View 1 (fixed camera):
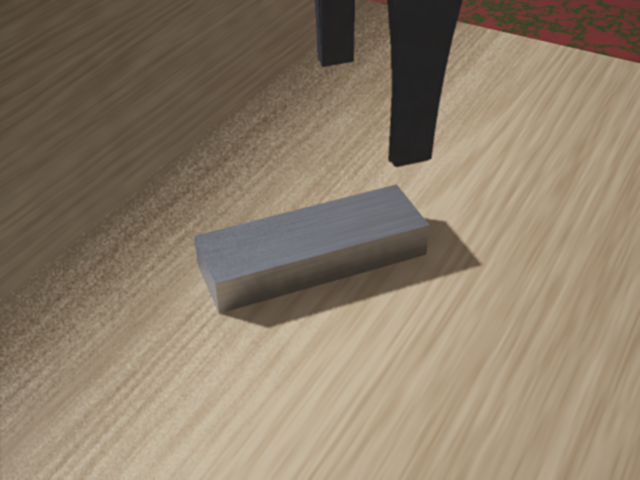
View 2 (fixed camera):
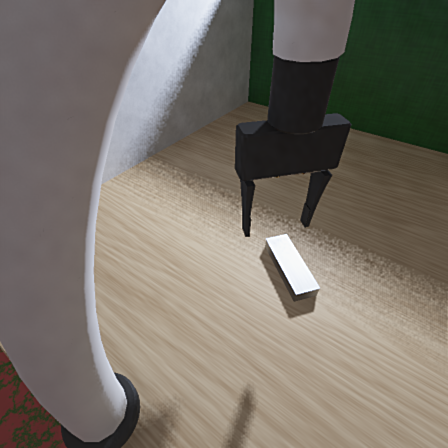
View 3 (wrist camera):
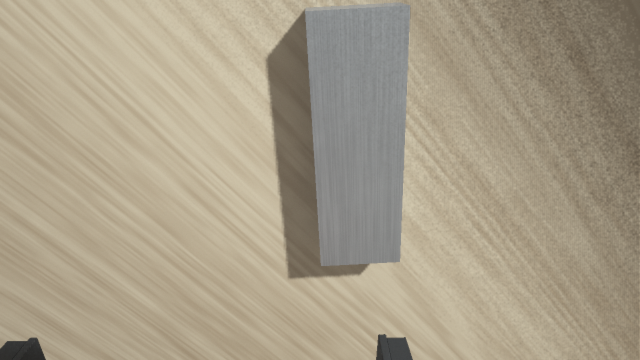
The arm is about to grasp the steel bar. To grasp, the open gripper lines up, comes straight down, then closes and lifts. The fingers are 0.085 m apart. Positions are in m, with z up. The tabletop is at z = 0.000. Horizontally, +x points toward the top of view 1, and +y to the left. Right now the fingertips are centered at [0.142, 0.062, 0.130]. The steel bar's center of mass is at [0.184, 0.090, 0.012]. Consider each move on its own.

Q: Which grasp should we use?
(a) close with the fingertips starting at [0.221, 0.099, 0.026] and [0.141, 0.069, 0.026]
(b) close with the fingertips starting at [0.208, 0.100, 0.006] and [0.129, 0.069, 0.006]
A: (b)

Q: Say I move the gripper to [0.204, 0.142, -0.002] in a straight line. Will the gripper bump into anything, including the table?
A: Yes

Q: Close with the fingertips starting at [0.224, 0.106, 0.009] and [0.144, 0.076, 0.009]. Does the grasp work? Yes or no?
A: Yes
